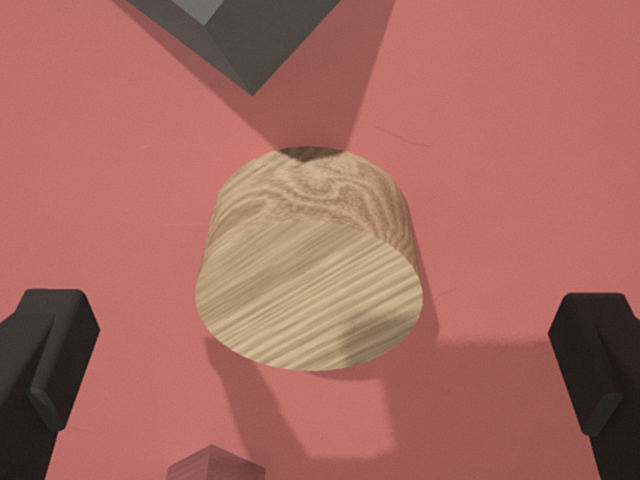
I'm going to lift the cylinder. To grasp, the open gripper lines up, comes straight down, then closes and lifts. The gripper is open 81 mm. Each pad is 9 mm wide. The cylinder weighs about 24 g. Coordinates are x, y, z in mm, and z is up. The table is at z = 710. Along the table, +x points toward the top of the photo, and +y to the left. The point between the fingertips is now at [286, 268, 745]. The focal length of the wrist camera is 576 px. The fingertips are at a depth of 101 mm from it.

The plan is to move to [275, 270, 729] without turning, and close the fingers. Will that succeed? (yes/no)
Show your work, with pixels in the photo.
Open fingertips: [121, 284] and [507, 286]
Their height above the table: 19 mm
Way in: clear.
The fingers overlap it by 5 mm from their tips.
Width at the pads: 45 mm
Once gripped, the pads press on it head-on.
Weight: about 24 g
Center of mass: [310, 264], 1 mm horizontally from the middle of where it's gripped
The pads can hold that.
Answer: yes

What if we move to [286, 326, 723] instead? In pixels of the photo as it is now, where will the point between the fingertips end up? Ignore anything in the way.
[39, 226]

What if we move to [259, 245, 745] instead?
[435, 394]
